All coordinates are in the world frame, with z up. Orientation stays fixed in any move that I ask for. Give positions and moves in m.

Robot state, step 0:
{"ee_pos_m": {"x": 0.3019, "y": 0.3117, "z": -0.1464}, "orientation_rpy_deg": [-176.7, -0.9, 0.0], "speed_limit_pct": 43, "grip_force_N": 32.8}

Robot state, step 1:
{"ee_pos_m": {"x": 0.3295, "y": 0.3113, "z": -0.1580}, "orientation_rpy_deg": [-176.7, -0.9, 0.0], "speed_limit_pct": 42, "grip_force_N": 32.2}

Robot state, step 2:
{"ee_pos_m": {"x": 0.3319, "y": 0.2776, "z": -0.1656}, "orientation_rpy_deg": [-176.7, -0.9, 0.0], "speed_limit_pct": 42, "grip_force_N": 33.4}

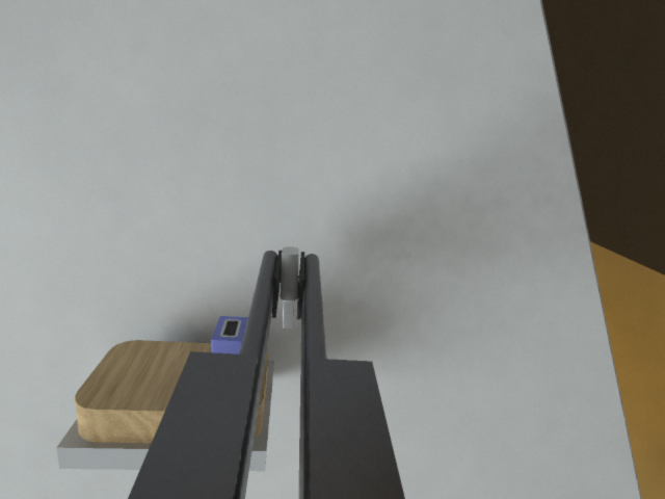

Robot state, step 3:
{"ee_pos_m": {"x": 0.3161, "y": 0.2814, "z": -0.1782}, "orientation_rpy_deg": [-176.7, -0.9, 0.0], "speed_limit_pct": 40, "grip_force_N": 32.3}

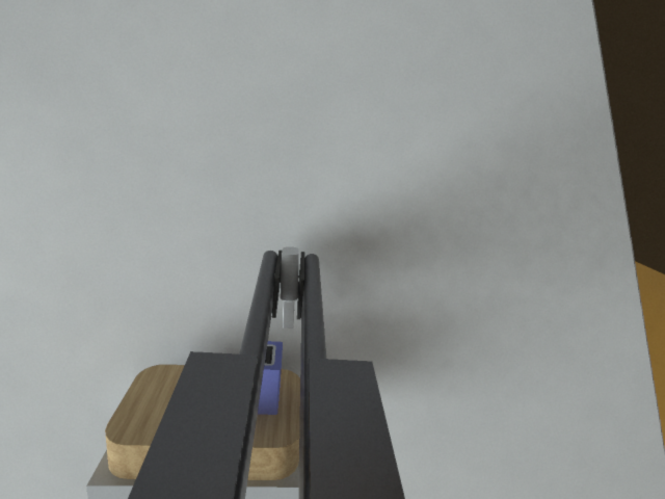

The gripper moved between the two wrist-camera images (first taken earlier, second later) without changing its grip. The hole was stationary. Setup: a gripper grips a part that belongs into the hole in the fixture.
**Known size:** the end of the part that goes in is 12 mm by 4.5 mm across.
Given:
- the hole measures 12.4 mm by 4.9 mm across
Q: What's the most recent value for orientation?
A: [-176.7, -0.9, 0.0]
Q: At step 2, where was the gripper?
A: {"x": 0.3319, "y": 0.2776, "z": -0.1656}
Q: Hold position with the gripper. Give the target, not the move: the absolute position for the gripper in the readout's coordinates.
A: {"x": 0.3161, "y": 0.2814, "z": -0.1782}
